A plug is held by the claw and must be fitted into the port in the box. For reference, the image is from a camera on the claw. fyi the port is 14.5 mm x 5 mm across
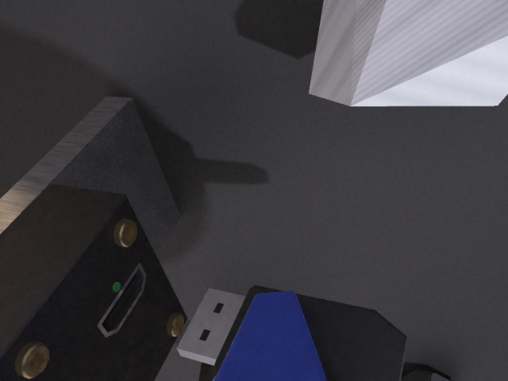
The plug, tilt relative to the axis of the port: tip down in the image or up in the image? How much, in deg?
0 degrees
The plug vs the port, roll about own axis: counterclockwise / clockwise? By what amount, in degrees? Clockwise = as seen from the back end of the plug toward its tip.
clockwise, 1 degree
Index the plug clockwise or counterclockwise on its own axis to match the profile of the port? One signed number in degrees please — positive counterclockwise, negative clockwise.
+1
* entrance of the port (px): (125,301)
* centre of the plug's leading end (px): (195,323)
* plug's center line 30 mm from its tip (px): (346,361)
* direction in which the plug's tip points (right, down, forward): [-0.92, -0.12, 0.38]
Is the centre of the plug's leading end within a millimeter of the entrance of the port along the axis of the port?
no
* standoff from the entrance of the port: 17.7 mm
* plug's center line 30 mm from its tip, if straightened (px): (346,361)
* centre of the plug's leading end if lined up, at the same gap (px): (197,319)
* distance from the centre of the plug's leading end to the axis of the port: 1.0 mm
